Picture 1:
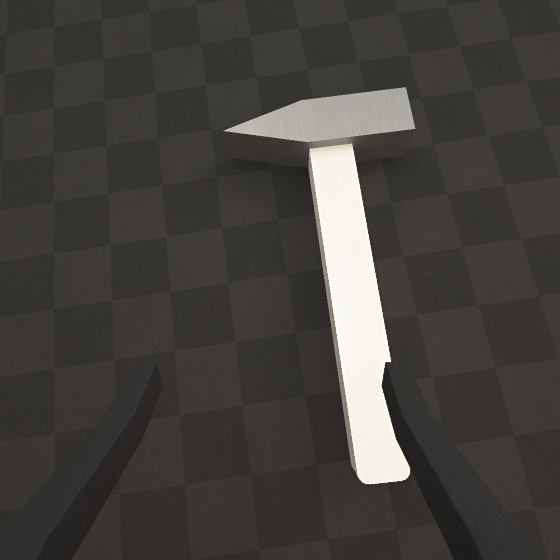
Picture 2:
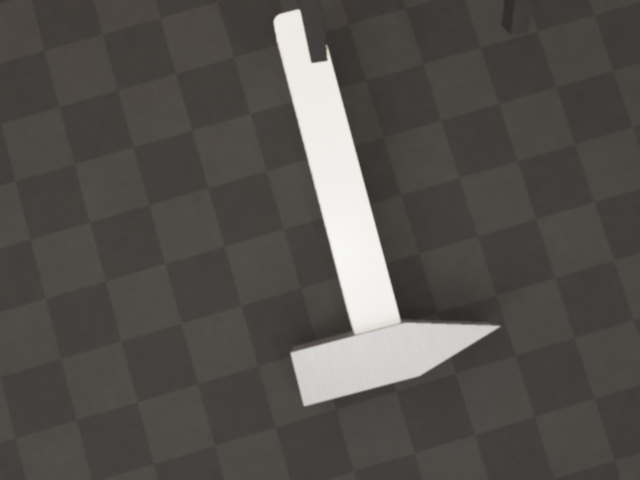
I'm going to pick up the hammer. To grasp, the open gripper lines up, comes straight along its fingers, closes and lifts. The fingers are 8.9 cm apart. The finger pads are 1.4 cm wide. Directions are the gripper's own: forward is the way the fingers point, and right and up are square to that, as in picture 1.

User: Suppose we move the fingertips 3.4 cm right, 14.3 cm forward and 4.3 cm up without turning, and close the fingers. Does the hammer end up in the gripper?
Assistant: Yes.

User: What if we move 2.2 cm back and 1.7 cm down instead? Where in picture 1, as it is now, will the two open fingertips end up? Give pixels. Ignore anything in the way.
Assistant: (150, 451) and (390, 452)

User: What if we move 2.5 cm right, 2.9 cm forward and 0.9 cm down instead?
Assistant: (232, 343) and (421, 342)

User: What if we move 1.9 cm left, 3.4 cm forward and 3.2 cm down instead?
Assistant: (155, 372) and (324, 371)

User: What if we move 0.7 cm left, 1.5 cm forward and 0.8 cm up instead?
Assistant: (149, 336) and (360, 334)

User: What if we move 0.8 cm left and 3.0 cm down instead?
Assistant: (155, 424) and (357, 424)

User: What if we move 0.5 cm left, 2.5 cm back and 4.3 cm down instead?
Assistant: (149, 497) and (370, 499)

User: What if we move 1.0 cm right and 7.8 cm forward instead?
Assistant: (217, 275) and (372, 273)

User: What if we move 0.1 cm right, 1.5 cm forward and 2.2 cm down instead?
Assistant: (180, 386) and (372, 385)
